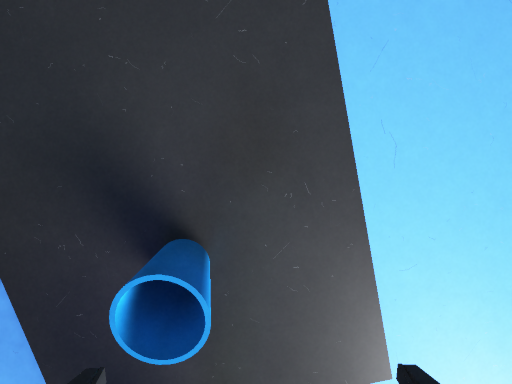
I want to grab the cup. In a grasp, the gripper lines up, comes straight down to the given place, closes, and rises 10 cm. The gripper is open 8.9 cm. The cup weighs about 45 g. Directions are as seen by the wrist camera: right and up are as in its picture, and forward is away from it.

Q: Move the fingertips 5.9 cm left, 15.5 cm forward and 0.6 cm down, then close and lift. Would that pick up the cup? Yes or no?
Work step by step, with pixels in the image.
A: Open fingertips: (110, 277) and (234, 276)
Their height above the table: 3.9 cm
Way in: clear.
The fingers overlap it by 4.4 cm from their tips.
Width at the pads: 5.8 cm
Once gripped, the pads press on it head-on.
Weight: about 45 g
Center of mass: (174, 287), 0.7 cm horizontally from the middle of where it's gripped
The pads can hold that.
Answer: Yes

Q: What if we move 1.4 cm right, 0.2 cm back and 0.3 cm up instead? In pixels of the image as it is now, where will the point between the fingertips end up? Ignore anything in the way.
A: (298, 367)
